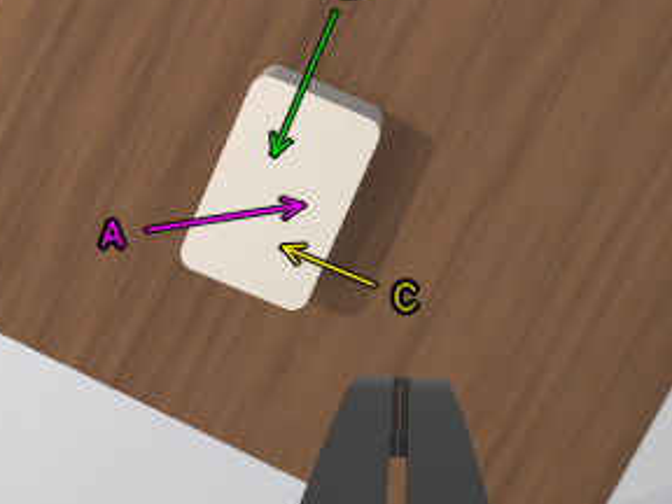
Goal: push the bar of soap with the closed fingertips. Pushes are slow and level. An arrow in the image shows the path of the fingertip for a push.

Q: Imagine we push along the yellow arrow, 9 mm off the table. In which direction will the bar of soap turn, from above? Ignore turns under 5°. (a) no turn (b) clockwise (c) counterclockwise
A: b
